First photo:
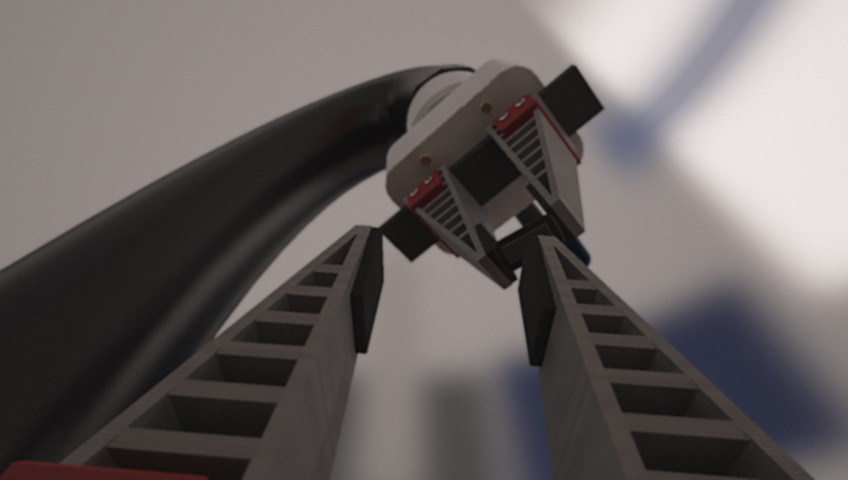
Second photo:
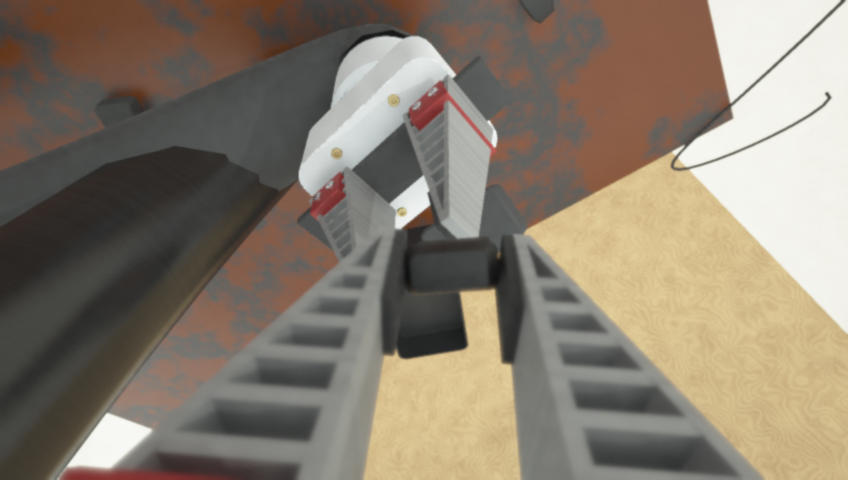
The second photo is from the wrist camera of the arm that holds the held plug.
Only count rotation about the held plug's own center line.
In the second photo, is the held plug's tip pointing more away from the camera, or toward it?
Away
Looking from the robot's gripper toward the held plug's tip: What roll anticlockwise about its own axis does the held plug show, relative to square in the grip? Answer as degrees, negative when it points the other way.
8
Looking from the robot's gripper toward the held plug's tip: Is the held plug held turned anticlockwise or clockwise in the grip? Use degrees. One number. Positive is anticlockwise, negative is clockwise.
8
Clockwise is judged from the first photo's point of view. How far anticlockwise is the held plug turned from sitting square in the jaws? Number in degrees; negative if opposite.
-8
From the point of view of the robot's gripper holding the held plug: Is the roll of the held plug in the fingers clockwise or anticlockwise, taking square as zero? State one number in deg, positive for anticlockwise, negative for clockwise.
8
